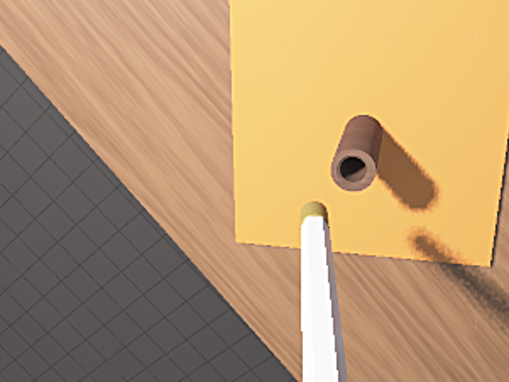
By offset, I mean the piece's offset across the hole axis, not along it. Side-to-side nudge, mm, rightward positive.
8.4 mm

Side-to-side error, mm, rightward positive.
-8.4 mm

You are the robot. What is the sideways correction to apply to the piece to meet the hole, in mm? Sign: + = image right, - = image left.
+8.4 mm

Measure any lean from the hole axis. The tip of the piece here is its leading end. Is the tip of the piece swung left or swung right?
It's swung left.

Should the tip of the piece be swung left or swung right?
It should be swung right.

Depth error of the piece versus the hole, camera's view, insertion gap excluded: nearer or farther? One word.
farther

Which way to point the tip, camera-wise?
Toward the camera.

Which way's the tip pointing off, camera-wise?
Away from the camera.

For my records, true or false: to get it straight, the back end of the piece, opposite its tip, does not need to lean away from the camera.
False
